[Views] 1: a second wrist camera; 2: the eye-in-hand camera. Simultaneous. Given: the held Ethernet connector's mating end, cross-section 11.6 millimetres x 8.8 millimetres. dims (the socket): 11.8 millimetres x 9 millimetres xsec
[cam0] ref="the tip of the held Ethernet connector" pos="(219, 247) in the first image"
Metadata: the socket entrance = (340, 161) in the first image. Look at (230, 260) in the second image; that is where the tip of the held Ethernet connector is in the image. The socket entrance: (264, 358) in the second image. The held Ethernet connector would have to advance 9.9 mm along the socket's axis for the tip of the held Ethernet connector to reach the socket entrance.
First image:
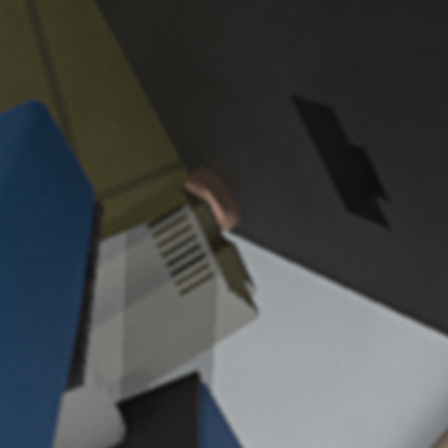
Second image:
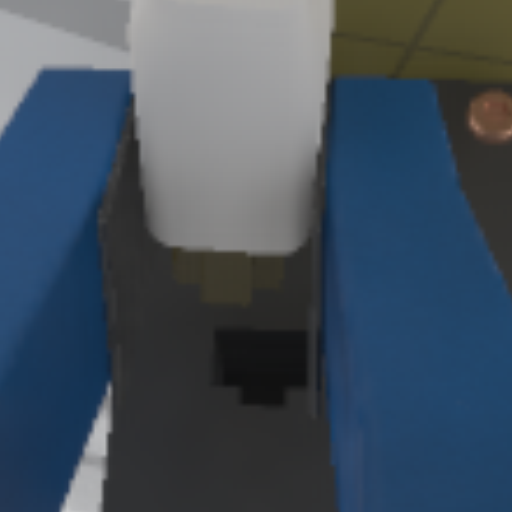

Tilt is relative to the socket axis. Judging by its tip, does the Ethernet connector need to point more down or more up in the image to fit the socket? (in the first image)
up
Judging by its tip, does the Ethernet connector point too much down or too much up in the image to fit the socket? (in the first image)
down
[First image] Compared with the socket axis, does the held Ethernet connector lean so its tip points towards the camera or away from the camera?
towards
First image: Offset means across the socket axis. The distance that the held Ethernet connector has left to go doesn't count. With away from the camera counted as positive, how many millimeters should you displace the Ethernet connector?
-9 mm
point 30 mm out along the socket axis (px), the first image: (41, 384)
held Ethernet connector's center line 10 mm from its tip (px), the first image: (118, 309)
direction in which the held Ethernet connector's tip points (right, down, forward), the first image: [0.84, -0.52, 0.15]
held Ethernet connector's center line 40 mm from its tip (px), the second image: (232, 48)
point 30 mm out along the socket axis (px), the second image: (251, 253)
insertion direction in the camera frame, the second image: [0.00, 0.41, 0.91]
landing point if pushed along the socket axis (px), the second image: (236, 293)
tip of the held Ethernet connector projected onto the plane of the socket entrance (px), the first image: (310, 180)
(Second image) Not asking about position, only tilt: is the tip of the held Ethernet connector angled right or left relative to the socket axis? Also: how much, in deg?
left, 4.3°
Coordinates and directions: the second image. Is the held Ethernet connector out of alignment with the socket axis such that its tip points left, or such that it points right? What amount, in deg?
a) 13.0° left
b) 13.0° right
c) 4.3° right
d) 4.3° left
d
